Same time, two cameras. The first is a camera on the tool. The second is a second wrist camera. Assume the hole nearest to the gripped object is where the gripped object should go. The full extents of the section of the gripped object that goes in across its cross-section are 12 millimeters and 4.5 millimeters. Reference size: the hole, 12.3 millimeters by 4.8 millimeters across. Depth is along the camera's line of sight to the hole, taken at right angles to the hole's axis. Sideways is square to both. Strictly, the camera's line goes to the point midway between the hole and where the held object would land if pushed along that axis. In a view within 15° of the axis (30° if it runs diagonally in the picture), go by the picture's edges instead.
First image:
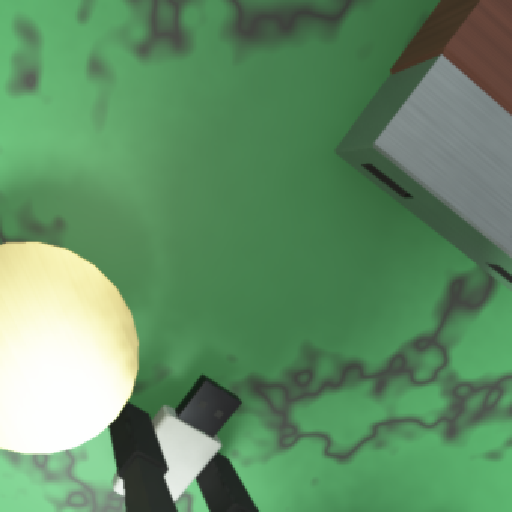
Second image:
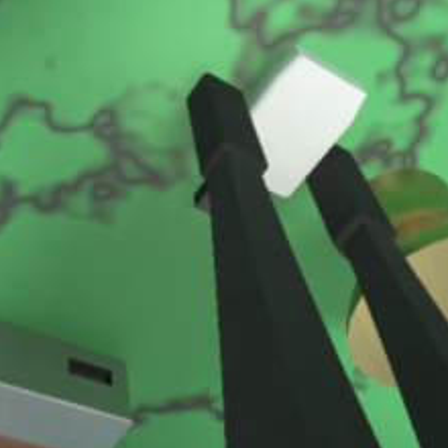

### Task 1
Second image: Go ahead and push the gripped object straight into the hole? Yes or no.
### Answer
No. Roll the gripped object 5 degrees counterclockwise, as seen from its rear end. Then slide it straight in.
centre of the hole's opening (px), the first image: (387, 181)
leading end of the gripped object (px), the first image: (222, 387)
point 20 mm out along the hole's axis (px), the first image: (319, 265)
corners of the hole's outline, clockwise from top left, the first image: (360, 164), (370, 163), (414, 197), (402, 197)
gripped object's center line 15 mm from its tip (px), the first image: (186, 432)
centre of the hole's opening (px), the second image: (90, 371)
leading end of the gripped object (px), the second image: (216, 213)
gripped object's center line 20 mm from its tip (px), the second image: (272, 142)
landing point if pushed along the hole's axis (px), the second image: (90, 371)
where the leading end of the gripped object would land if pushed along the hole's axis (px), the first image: (387, 181)
